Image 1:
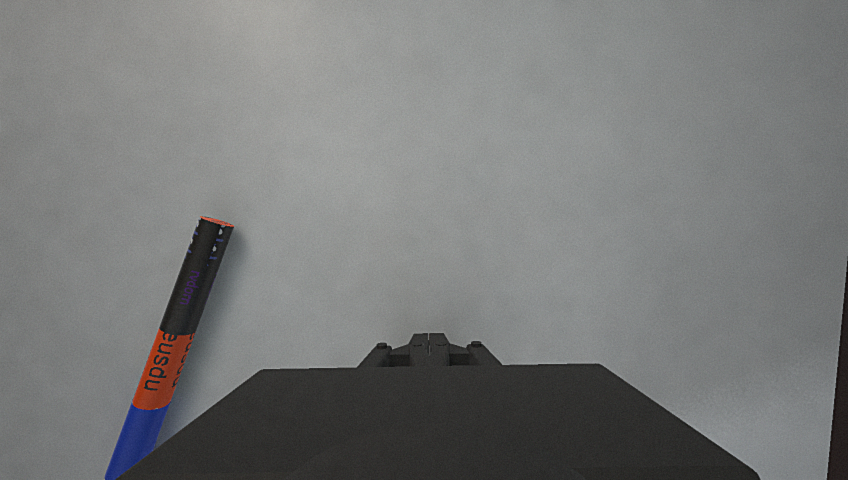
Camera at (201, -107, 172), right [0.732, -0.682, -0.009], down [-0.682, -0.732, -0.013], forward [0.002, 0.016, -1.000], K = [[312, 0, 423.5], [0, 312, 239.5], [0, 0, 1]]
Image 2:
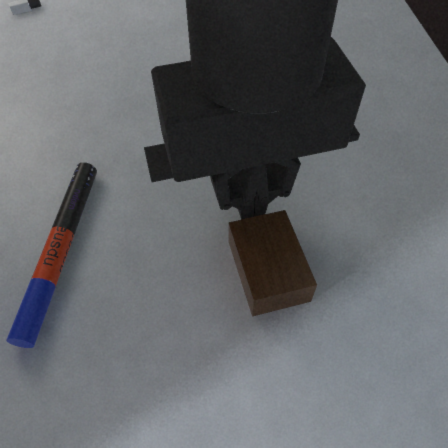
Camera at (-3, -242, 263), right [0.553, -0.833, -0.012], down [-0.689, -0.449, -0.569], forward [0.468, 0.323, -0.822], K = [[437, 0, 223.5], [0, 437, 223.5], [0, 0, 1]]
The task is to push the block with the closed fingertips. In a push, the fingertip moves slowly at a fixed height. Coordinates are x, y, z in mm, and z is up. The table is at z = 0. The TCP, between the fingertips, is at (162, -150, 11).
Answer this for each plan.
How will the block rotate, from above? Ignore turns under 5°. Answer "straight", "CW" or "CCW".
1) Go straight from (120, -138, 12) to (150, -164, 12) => CW
